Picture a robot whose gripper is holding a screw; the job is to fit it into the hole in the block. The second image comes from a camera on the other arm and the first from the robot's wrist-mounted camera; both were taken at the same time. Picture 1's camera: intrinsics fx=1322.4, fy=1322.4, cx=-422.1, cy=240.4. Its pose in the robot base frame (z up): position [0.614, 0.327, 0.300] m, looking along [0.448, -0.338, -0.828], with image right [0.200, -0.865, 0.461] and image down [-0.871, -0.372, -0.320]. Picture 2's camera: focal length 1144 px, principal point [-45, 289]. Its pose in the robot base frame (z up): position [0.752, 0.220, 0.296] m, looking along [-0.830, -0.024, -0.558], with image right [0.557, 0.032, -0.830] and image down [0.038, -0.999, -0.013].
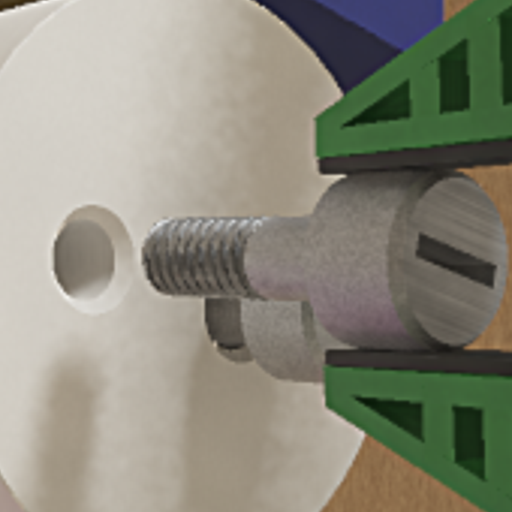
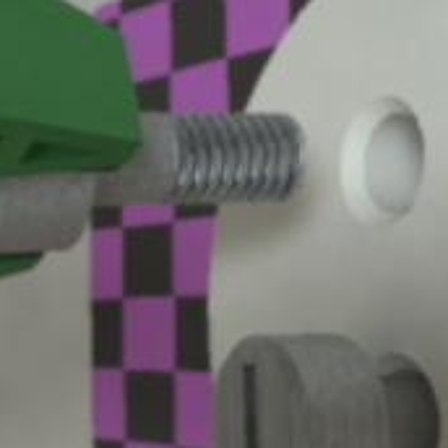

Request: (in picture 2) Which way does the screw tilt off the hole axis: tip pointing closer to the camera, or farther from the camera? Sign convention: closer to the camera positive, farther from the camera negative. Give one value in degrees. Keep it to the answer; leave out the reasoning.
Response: 1

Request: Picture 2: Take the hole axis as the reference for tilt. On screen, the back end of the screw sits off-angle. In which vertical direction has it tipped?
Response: Down

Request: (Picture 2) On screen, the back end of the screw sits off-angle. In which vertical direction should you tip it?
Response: Up
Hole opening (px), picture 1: [93, 259]
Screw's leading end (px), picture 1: [167, 256]
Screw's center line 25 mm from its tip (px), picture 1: [414, 260]
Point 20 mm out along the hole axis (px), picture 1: [255, 254]
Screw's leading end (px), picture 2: [283, 157]
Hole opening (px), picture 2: [380, 162]
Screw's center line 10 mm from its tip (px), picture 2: [178, 158]
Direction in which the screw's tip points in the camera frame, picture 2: [0.97, -0.03, 0.26]
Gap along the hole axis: 10 mm
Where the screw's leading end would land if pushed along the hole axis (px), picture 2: [380, 161]
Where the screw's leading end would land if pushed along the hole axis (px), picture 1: [93, 259]

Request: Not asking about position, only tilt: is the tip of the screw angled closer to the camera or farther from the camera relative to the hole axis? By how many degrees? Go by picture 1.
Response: Closer, 1°
